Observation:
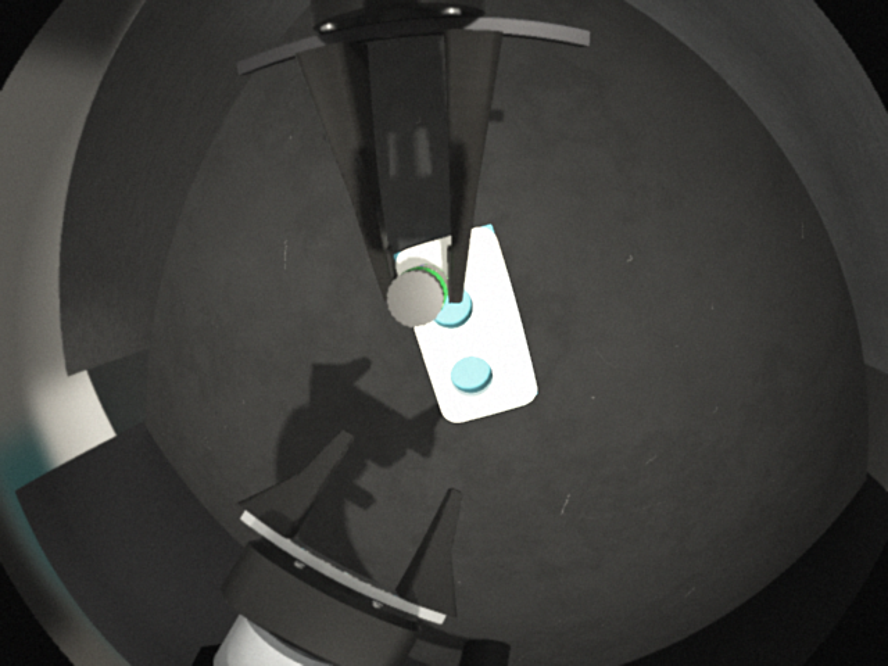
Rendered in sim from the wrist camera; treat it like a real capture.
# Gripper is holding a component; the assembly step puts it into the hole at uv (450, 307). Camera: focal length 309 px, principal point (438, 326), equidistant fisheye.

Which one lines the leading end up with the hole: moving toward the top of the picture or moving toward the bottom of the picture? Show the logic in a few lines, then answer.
Leading end at (426, 286), hole at (450, 307)
Gap along the axis ≈ 9.8 mm
Pushed straight in, it lands at (428, 286)
Its miss has a component of 21.0 px toward the top of the picture
Scale that way ≈ 1.69 px/mm
Offset = 21.0 / 1.69 = 12.4 mm
Answer: down
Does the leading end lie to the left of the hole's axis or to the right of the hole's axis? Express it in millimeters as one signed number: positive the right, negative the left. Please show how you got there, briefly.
Leading end at (426, 286), hole at (450, 307)
Gap along the axis ≈ 9.8 mm
Pushed straight in, it lands at (428, 286)
Its miss has a component of 22.3 px to the left
Scale that way ≈ 1.69 px/mm
Offset = 22.3 / 1.69 = 13.2 mm
Answer: -13.2
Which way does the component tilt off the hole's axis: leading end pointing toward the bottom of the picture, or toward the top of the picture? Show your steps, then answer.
Leading end at (426, 286)
30 mm back along its center line: (419, 294)
If it were straight, that would be at (419, 288)
The difference has a component of 6.2 px toward the bottom of the picture
At about 2.15 px/mm, that's 6.2 / 2.15 = 2.9 mm
Its rear end leans asin(2.9 / 30) = 6° that way, so its leading end points toward the top of the picture
Answer: up
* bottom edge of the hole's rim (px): (450, 330)
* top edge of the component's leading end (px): (426, 267)
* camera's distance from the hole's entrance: 18.3 cm
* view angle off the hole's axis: 6°
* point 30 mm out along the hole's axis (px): (448, 313)
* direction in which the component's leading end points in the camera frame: [0.07, -0.25, 0.96]
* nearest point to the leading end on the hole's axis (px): (450, 308)
